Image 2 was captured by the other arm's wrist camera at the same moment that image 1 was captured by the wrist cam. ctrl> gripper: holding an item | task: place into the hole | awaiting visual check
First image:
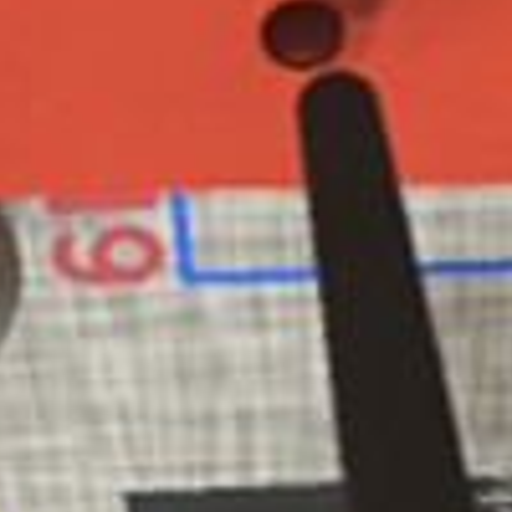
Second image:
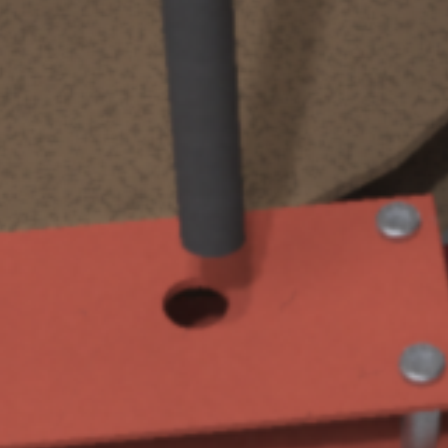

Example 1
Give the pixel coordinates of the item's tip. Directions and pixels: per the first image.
(337, 109)
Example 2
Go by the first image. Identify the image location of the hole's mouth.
(302, 34)
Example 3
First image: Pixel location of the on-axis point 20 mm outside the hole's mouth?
(306, 146)
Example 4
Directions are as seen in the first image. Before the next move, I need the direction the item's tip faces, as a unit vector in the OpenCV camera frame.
[-0.08, -0.57, 0.82]
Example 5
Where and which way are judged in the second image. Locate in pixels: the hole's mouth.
(195, 303)
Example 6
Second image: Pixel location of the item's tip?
(213, 238)
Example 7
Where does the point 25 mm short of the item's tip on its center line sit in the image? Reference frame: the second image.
(200, 52)
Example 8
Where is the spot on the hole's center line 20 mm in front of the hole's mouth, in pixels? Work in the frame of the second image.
(182, 193)
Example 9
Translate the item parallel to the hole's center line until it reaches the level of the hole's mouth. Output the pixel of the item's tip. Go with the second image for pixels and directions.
(220, 305)
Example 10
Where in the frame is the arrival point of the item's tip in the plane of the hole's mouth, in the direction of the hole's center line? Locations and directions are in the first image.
(334, 40)
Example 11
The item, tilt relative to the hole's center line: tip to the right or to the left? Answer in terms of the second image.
left
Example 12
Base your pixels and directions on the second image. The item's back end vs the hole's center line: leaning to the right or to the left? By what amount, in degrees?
right, 2°
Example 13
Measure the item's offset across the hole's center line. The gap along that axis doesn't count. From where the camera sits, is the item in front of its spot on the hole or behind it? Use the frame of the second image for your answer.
in front
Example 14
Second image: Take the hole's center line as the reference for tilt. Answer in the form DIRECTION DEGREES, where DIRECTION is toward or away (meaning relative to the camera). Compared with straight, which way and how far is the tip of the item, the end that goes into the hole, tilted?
toward 13
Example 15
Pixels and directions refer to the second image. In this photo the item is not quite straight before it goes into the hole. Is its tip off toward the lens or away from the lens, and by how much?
Toward the lens, 13°
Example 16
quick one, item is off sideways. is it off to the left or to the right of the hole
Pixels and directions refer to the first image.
to the right
